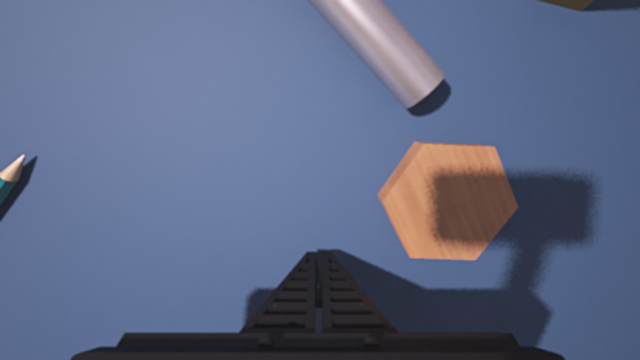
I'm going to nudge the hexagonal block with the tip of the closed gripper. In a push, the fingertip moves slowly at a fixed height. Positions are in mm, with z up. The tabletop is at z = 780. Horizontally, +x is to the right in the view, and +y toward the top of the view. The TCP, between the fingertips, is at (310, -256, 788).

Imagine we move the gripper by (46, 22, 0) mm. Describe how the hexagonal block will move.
It slides along with almost no turn.

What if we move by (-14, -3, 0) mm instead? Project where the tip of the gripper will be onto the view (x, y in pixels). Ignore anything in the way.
(290, 261)

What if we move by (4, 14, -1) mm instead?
(327, 229)
